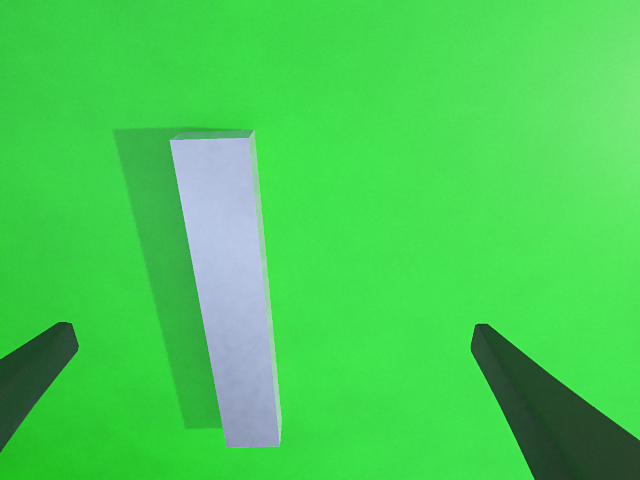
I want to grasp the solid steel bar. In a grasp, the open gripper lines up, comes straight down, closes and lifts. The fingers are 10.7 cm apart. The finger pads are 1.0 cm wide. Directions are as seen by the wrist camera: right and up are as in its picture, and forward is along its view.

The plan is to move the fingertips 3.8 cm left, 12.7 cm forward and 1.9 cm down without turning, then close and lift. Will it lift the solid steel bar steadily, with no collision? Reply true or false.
true

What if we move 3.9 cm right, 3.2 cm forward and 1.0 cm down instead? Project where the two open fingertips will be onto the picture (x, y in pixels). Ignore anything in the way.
(242, 343) and (549, 344)

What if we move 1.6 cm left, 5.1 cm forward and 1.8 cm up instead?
(111, 259) and (383, 261)

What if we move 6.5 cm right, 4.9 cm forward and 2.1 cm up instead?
(318, 251) and (590, 253)
